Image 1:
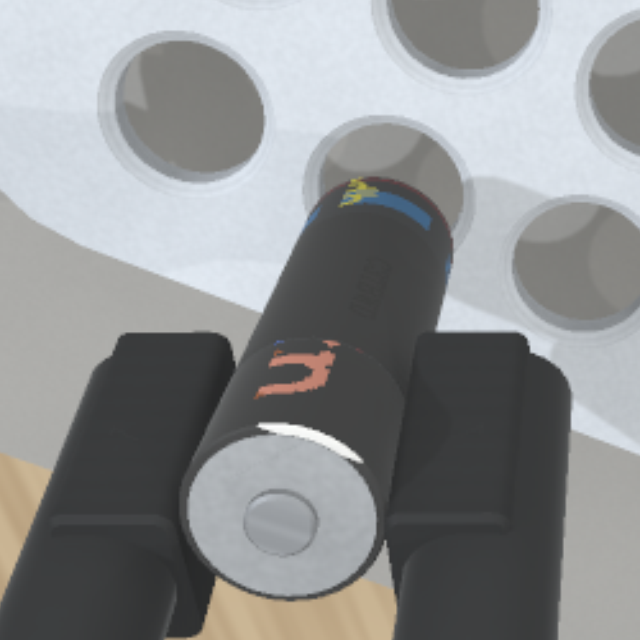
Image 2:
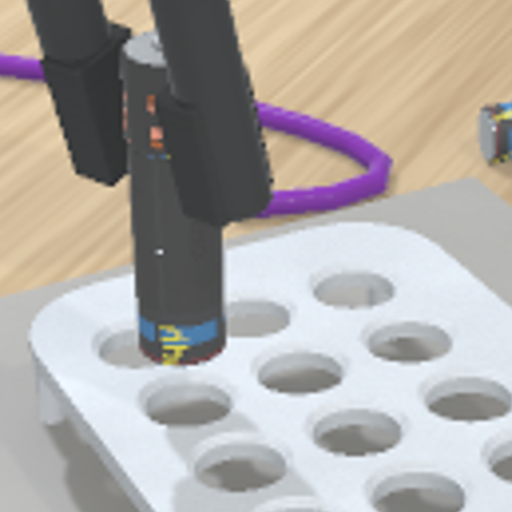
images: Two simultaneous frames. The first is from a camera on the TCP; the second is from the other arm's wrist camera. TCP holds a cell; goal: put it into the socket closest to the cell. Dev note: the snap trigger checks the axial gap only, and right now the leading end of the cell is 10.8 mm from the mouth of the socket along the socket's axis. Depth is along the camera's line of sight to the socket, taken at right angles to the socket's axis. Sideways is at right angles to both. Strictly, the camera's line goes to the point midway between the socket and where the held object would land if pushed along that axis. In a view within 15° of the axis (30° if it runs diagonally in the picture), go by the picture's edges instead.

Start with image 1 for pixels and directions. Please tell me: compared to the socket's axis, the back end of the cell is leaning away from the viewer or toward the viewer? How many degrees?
1 degree toward

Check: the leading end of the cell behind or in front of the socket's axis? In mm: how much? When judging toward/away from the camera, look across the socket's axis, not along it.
0.5 mm behind

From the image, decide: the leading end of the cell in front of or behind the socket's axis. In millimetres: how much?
0.5 mm behind

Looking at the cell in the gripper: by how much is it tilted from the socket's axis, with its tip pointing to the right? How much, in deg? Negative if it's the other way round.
-1

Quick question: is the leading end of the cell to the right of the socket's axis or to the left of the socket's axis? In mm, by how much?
0.9 mm right

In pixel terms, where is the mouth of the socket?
x=389, y=197

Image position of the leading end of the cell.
x=379, y=246

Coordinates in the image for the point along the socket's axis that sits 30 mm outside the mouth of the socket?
x=337, y=323

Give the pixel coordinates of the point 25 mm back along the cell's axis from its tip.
x=338, y=359

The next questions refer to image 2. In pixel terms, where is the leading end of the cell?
x=182, y=345

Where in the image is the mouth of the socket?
x=187, y=398

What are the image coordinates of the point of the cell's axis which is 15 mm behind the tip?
x=178, y=262

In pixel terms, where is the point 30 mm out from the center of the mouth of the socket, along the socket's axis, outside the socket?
x=175, y=235

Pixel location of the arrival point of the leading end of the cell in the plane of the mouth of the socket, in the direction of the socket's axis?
x=186, y=402

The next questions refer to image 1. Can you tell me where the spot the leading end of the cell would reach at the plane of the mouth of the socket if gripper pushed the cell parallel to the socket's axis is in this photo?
x=395, y=205
